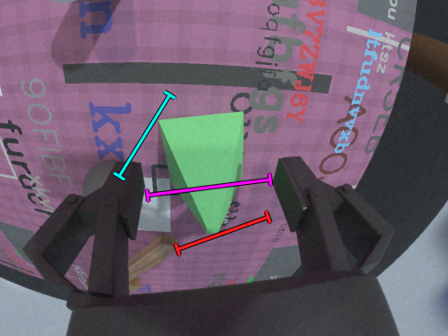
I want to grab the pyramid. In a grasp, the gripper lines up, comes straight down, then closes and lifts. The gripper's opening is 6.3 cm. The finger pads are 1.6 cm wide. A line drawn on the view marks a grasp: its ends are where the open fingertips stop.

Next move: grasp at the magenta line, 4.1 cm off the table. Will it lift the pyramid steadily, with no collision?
Yes
